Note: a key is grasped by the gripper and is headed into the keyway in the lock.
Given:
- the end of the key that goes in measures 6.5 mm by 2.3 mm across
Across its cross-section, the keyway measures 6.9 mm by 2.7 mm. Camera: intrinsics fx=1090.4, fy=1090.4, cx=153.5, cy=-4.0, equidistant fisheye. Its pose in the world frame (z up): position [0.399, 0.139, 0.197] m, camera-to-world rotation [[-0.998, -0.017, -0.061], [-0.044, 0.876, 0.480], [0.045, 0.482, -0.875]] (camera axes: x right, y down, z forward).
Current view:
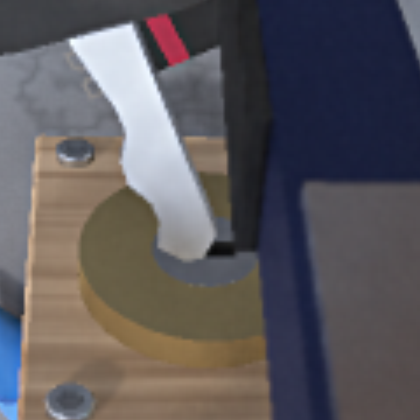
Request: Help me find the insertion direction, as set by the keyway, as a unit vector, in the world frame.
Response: [0.00, 1.00, 0.00]
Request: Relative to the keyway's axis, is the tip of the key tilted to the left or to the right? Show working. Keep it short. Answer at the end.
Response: Tip at (194, 251)
30 mm back along its center line: (101, 33)
If it were straight, that would be at (215, 8)
The difference has a component of 110.6 px to the left
At about 10.94 px/mm, that's 110.6 / 10.94 = 10.1 mm
Its tail end leans asin(10.1 / 30) = 20° that way, so its tip points to the right
Answer: Right
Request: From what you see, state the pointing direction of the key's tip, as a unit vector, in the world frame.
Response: [-0.35, 0.94, -0.05]
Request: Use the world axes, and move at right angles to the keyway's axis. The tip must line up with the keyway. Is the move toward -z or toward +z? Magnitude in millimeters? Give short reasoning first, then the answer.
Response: Move to the right ≈ 1.2 mm, along [-0.99, 0.00, 0.14]
Move further from the camera ≈ 7.4 mm, along [-0.14, 0.00, -0.99]
z: 1.2 × 0.14 + 7.4 × -0.99 = -7.2 mm
Answer: 7.2 mm -z
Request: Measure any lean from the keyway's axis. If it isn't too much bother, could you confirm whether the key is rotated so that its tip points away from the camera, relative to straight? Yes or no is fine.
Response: Yes
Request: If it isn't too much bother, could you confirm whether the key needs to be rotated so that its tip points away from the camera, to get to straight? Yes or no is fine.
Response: No
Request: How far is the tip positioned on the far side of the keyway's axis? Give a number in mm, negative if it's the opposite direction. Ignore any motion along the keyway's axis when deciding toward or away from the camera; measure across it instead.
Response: -7.4
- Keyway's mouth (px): (205, 249)
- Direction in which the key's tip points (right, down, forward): [0.30, 0.80, 0.52]
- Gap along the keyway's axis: 6.1 mm
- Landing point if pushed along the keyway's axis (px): (190, 292)
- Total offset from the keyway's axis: 7.5 mm
